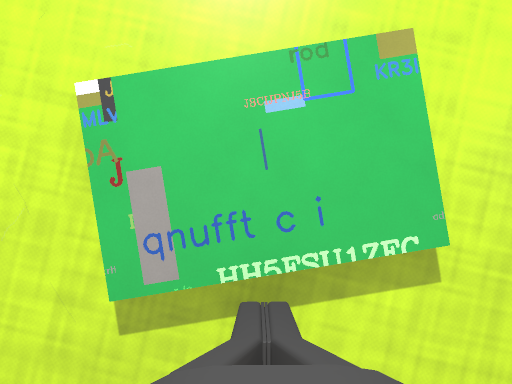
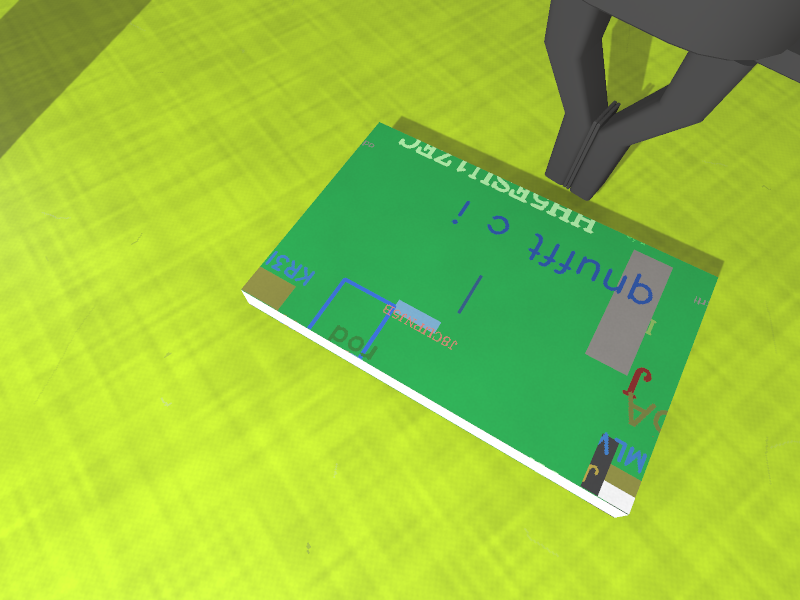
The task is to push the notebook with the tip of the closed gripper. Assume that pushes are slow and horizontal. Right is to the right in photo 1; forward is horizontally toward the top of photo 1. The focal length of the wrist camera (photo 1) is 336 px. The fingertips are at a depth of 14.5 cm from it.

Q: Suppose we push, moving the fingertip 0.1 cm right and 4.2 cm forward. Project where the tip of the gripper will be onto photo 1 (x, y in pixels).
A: (266, 222)

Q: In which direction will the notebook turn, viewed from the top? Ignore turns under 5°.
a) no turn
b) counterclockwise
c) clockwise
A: a
